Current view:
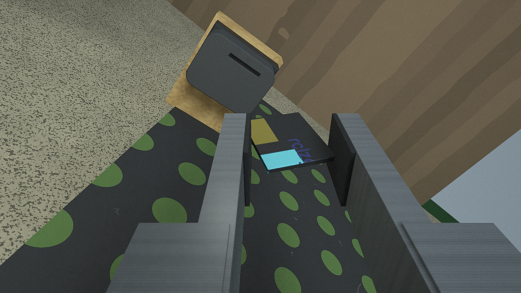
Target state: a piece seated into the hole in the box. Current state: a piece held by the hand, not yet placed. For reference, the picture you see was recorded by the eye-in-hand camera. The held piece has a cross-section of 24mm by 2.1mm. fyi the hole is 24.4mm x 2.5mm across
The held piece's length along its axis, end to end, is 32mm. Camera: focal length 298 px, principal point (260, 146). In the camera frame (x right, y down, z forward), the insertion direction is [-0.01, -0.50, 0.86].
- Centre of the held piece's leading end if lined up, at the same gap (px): (236, 124)
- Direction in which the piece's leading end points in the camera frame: [-0.30, -0.55, 0.78]
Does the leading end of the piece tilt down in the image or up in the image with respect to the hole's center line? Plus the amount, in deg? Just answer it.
Up, 5 degrees
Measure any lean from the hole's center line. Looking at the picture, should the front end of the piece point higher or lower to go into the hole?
lower
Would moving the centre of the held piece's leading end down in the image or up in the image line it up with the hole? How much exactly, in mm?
Down, 3.0 mm
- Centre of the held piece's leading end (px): (270, 118)
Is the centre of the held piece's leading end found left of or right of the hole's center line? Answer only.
Right
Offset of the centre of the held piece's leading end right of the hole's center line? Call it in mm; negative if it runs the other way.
14.2
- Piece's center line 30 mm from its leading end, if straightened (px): (274, 157)
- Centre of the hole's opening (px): (244, 65)
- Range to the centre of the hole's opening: 20.8 cm
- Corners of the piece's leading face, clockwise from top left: (242, 119), (298, 111), (297, 116), (242, 124)
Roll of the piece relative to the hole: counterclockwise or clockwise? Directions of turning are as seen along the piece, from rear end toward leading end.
Counterclockwise
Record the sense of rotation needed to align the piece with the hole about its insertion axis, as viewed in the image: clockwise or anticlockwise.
clockwise
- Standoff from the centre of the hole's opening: 90.4 mm
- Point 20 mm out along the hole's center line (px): (243, 74)
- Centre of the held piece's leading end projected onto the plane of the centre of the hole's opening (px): (265, 60)
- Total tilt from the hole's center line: 18 degrees
